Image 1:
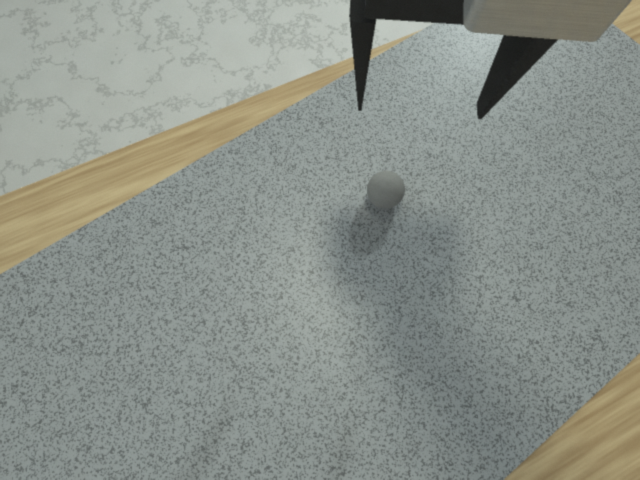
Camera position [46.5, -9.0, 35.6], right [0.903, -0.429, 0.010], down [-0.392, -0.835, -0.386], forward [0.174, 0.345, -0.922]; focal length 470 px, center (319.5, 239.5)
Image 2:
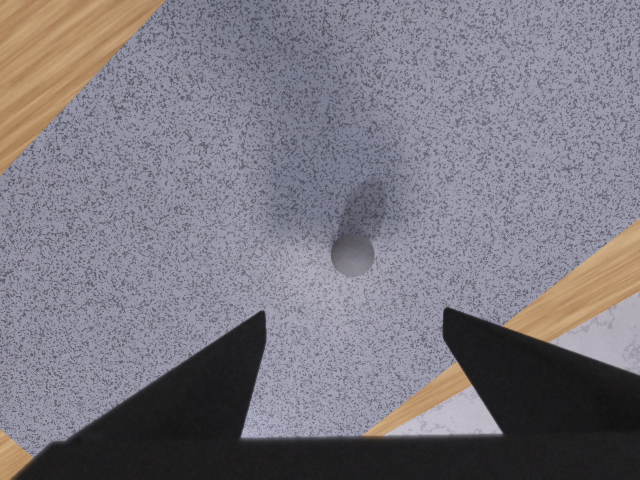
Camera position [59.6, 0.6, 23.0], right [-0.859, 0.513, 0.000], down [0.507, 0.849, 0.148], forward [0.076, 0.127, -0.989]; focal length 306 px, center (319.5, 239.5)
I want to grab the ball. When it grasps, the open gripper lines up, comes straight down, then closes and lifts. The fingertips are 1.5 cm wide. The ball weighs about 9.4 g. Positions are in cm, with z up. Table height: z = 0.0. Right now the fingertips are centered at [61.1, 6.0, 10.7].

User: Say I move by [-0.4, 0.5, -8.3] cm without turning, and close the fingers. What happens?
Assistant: It slips out as the fingers close.

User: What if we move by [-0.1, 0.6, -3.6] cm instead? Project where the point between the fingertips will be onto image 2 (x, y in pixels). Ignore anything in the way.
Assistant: [354, 304]

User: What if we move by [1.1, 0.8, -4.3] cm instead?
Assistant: [335, 312]
